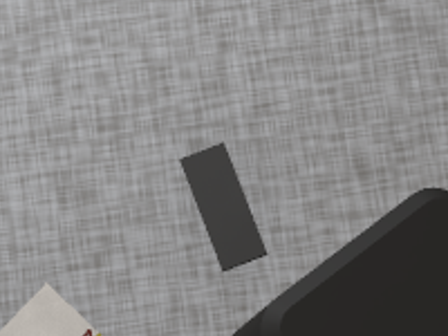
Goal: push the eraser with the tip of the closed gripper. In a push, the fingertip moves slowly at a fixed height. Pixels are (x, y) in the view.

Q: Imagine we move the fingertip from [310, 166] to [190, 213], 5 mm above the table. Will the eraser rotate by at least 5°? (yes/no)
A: yes
